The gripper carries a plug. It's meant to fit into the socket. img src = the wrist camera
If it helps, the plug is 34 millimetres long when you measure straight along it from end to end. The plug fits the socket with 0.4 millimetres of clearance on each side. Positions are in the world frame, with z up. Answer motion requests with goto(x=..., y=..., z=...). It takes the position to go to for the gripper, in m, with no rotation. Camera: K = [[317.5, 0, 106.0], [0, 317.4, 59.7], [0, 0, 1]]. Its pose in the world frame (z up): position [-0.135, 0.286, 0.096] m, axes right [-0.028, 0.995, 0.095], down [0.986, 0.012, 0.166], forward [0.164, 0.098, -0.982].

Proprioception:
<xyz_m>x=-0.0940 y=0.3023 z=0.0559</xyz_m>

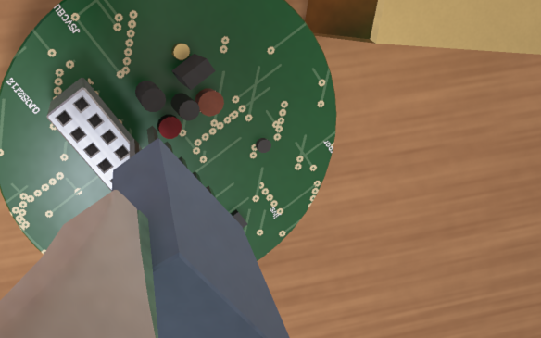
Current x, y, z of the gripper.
x=-0.0940 y=0.3023 z=0.0559

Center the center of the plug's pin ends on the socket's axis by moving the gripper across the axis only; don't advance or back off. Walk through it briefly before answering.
Now at x=-0.0940 y=0.3023 z=0.0559
Move by x=-0.0038 y=-0.0159 z=0.0000
x: -0.0940 - 0.0038 = -0.0978
y: 0.3023 - 0.0159 = 0.2864
z: 0.0559 + 0.0000 = 0.0559
Answer: goto(x=-0.0978, y=0.2864, z=0.0559)
